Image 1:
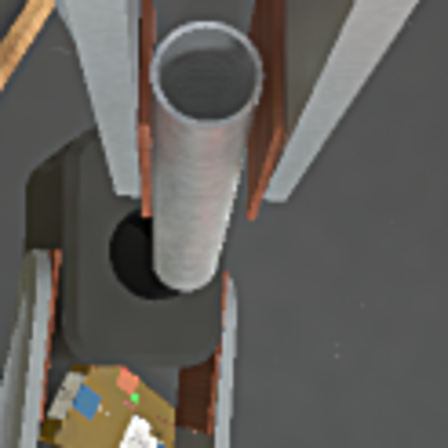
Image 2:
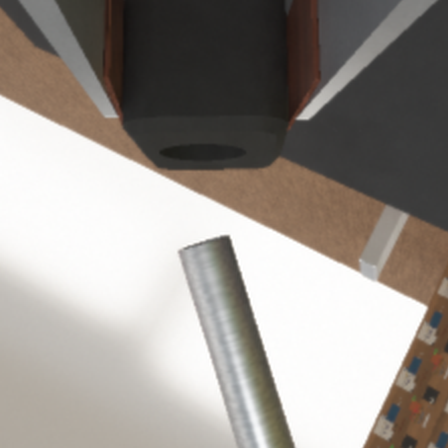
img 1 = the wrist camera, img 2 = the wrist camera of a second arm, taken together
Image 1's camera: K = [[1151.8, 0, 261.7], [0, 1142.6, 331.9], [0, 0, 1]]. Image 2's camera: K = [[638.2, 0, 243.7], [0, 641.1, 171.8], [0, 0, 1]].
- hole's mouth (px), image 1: (156, 253)
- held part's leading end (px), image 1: (185, 259)
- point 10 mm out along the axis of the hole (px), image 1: (171, 248)
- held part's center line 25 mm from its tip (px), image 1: (189, 225)
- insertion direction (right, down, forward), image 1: [-0.37, 0.01, 0.93]
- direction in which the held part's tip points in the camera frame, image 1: [-0.09, 0.15, 0.99]
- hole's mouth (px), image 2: (203, 152)
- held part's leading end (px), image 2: (203, 242)
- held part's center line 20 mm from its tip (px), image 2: (233, 339)
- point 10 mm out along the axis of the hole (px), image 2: (203, 201)
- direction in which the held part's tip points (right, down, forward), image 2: [-0.30, -0.95, 0.02]
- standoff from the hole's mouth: 18.5 mm
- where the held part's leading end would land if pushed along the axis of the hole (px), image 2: (203, 150)
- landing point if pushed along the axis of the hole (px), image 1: (155, 266)
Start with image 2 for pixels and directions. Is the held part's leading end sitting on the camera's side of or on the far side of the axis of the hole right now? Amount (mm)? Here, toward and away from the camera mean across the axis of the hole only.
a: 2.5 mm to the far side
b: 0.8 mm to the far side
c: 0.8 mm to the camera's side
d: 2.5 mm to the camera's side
d
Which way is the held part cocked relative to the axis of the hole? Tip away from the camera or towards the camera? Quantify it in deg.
6.9° towards
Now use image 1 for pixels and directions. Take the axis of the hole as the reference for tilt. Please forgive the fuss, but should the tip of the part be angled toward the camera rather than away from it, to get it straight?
Yes
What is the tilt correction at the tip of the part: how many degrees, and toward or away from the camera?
14.1° toward the camera
